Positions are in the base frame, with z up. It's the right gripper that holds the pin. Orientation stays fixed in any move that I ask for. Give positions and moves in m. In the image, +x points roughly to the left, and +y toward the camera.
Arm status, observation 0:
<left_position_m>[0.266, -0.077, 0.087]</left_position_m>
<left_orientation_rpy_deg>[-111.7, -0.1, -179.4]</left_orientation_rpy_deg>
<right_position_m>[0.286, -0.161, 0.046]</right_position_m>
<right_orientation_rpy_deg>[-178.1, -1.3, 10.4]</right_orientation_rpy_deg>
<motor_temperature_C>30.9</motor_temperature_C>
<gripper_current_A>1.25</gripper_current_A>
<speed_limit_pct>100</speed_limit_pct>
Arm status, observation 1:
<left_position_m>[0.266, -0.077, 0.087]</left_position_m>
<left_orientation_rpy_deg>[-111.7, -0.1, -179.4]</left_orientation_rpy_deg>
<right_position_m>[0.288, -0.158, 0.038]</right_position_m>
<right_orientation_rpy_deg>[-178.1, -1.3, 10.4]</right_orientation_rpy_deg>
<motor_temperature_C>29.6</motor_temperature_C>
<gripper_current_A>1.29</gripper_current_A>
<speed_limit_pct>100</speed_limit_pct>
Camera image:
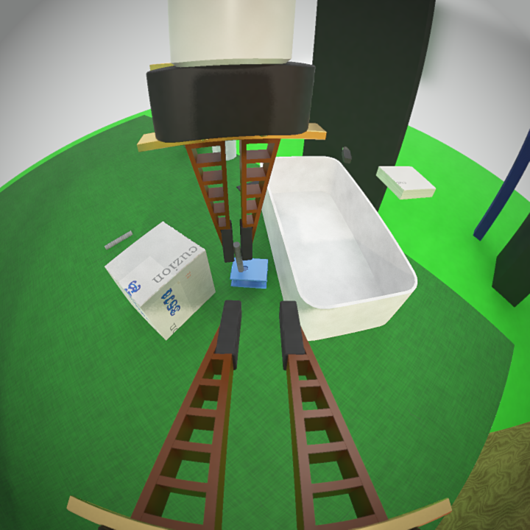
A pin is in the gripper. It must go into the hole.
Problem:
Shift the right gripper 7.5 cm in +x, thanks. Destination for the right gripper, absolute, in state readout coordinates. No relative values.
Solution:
[0.363, -0.158, 0.038]
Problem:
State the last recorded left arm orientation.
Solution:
[-111.7, -0.1, -179.4]
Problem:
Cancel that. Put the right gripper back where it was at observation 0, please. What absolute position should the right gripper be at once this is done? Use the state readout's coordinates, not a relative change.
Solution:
[0.286, -0.161, 0.046]
